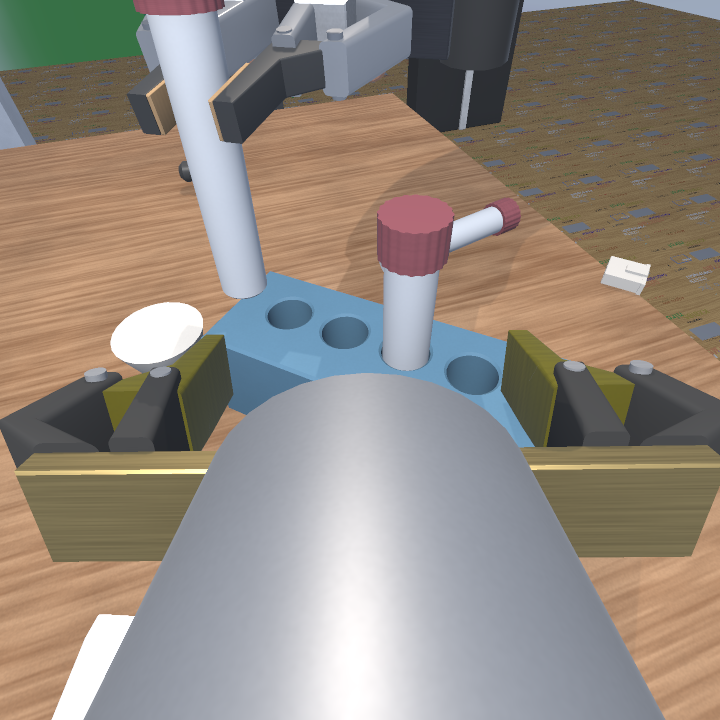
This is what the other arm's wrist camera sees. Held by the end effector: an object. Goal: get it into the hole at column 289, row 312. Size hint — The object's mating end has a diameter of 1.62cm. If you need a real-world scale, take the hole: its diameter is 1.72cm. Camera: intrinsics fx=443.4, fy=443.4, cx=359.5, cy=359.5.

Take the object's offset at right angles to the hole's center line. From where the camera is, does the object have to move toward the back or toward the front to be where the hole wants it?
front
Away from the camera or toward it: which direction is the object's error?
Away from the camera.
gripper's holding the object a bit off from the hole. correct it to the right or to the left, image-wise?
to the right
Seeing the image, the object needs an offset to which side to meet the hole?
The right
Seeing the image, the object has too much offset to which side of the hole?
The left
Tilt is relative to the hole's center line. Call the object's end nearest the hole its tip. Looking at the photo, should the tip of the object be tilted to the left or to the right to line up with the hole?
To the right.
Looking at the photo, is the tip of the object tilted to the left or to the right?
To the left.
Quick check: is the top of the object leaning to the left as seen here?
No.
